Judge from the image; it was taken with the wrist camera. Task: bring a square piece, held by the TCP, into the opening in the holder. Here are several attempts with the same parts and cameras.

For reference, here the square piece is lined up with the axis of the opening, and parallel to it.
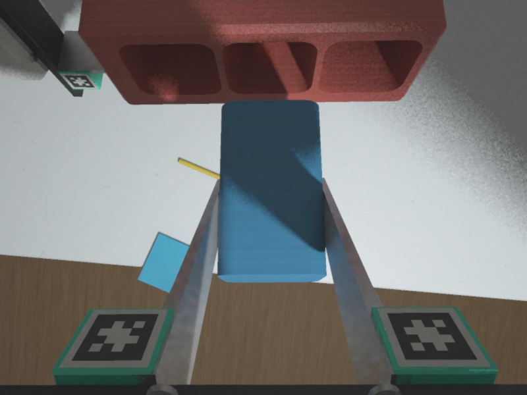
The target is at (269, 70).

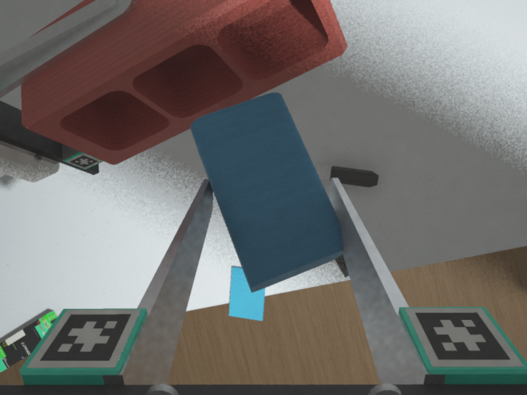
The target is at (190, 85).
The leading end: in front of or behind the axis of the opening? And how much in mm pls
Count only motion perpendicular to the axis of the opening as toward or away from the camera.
0.9 mm in front

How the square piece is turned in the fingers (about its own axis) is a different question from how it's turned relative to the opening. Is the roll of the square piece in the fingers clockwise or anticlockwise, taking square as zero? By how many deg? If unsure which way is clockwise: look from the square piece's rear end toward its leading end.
2.7° clockwise

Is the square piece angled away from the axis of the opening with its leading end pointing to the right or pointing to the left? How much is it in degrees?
8.4° left

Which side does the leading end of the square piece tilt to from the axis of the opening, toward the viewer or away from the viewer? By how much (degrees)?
5.4° toward

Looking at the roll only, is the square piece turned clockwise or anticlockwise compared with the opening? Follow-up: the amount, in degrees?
24.9° clockwise

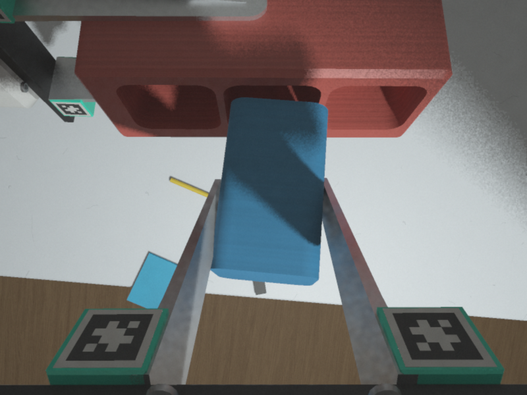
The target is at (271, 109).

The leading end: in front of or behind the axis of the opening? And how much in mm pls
0.8 mm in front

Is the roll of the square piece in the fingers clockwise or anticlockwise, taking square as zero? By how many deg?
0.0°

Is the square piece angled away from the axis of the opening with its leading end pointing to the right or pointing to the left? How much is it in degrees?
5.6° right

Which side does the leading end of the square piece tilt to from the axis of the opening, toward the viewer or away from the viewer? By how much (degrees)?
0.9° away

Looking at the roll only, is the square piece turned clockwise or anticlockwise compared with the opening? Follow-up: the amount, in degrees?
2.1° anticlockwise
